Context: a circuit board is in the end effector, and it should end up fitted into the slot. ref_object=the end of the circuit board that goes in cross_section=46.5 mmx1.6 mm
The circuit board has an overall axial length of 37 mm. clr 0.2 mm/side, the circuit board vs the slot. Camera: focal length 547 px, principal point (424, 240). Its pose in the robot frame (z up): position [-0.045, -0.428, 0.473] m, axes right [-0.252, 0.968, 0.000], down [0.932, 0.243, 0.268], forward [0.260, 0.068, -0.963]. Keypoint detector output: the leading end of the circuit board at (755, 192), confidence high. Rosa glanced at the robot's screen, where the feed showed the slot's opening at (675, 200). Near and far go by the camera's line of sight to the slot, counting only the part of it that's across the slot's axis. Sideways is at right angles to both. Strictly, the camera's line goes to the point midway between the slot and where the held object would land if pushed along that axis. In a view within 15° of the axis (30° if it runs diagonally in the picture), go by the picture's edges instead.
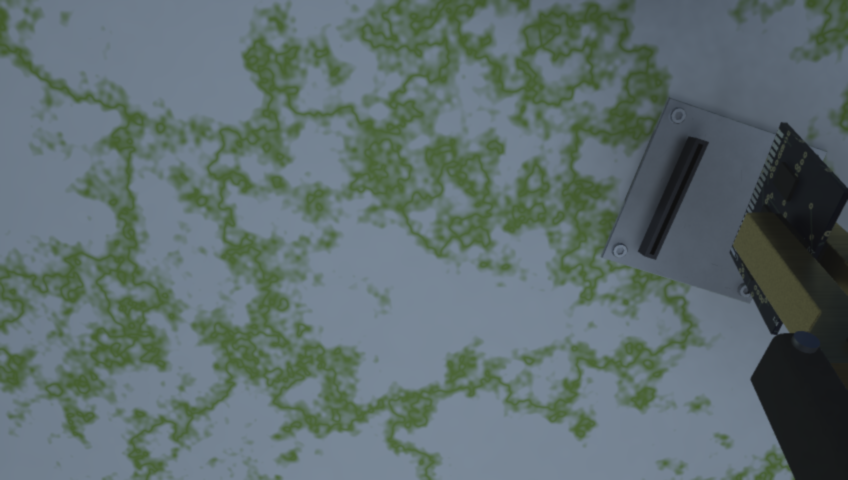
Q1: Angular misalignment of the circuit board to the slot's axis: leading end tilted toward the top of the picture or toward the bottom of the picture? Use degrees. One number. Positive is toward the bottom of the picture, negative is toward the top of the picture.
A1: -23
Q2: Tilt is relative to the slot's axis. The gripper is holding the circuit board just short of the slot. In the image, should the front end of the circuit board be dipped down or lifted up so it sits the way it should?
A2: down
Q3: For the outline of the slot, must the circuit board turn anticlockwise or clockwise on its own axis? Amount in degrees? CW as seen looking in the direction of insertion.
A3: Clockwise, 18°
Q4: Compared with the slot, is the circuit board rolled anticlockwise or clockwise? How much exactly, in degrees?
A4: Anticlockwise, 18°
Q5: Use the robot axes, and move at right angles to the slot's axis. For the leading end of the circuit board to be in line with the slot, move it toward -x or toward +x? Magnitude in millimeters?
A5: +x, 12 mm
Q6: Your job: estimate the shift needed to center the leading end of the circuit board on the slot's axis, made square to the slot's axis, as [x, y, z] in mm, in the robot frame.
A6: [12.4, 2.0, 0.0]
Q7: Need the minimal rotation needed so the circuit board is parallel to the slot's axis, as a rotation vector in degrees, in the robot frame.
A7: [-2, -23, 0]
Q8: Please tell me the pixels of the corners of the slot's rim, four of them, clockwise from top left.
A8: (698, 143), (703, 144), (653, 255), (649, 253)
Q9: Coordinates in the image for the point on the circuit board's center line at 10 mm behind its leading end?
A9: (767, 210)
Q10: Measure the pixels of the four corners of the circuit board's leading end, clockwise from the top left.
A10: (780, 123), (786, 123), (734, 251), (729, 251)
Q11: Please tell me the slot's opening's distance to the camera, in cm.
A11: 24.0 cm
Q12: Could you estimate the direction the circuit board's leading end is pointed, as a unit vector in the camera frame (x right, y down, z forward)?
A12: [0.13, -0.60, 0.79]
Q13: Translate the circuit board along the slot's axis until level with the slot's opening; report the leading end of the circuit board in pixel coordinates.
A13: (682, 169)
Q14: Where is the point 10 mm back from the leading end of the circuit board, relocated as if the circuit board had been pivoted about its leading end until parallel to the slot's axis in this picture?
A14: (775, 199)
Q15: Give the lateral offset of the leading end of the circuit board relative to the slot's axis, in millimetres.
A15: 13 mm
